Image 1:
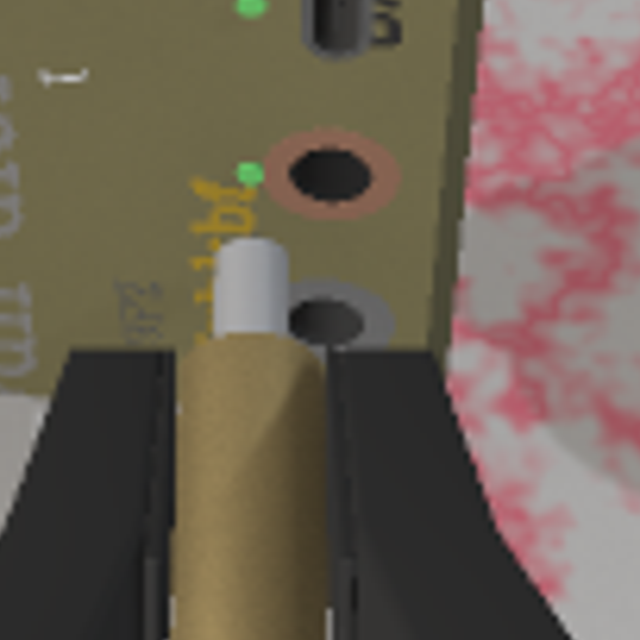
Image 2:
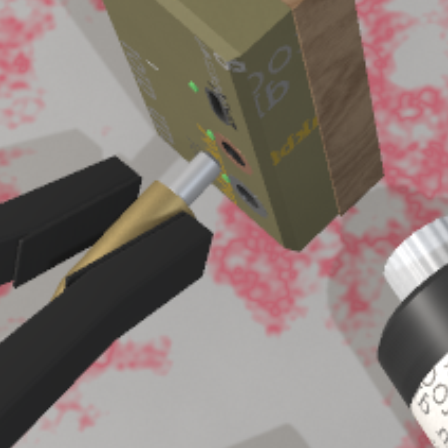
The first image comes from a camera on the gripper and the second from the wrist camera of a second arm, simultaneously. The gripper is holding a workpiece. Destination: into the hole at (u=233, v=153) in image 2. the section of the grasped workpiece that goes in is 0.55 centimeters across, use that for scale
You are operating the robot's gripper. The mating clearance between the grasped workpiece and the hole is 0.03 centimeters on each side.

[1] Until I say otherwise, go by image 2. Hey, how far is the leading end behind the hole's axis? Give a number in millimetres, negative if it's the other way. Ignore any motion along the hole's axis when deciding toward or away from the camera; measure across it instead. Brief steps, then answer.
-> Image 2: leading end at [213, 159], hole at [233, 153]
Image 1: leading end at [252, 251], hole at [330, 175]
Let g be the gap along the axis, d the offset away from image 2's camera, and s the offset downward in image 2
s ≈ -1.8 mm
In image 2 it looks 3.6 mm out along the axis: 0.97 g + 0.23 d = 3.6
In image 1 it looks -5.5 mm across the axis (right is positive): -0.43 d + 0.9 s = -5.5
Solving: g = 1.6 mm, d = 9.0 mm
Answer: +9.0
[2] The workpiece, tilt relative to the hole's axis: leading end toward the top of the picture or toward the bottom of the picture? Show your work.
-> Leading end at [213, 159]
10 mm back along its center line: [178, 196]
If it were straight, that would be at [175, 193]
The difference has a component of 3.7 px toward the bottom of the picture
At about 5.43 px/mm, that's 3.7 / 5.43 = 0.7 mm
Its back end leans asin(0.7 / 10) = 4° that way, so its leading end points toward the top of the picture
Answer: Up
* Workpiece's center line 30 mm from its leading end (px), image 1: [250, 614]
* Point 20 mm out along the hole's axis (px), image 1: [317, 402]
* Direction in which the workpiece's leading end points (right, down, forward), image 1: [0.01, -0.71, 0.70]
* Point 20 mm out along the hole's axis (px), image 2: [156, 225]
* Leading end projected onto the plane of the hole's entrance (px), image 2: [219, 153]
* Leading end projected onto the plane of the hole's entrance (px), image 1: [253, 235]
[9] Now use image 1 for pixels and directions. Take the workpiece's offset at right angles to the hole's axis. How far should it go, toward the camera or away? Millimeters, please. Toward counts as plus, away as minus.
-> +7.6 mm
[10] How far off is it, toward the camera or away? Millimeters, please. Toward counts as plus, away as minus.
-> -7.6 mm
